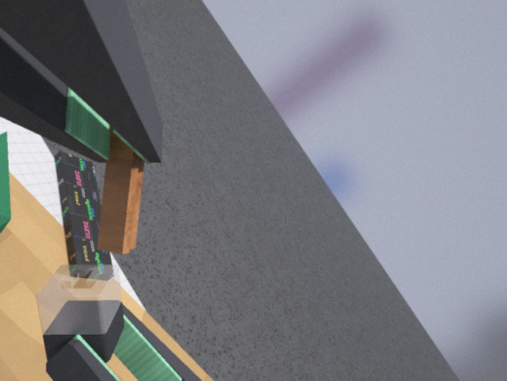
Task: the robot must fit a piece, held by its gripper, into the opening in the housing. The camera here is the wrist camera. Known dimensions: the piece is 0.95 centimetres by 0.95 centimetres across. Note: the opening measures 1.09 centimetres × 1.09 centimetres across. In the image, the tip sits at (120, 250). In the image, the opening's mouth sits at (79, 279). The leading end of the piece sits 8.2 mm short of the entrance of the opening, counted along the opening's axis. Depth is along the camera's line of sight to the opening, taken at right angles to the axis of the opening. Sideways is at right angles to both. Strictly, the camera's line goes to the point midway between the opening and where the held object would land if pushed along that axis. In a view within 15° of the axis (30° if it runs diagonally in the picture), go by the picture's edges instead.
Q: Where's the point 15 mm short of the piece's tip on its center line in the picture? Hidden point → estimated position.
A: (125, 201)

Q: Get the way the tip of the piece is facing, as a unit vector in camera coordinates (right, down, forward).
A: [-0.12, 0.99, 0.04]

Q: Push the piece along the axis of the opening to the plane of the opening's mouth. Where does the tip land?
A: (122, 273)

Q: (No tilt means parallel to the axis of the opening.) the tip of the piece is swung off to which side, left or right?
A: left

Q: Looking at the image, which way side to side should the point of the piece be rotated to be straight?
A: Right

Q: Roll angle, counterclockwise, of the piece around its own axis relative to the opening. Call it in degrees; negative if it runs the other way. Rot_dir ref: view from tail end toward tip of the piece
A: -25

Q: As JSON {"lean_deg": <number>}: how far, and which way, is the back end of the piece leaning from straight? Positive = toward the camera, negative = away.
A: {"lean_deg": -12}

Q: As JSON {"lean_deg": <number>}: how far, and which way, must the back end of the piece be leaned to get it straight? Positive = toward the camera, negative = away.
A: {"lean_deg": 12}

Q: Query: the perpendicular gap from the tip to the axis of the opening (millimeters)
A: 12.6
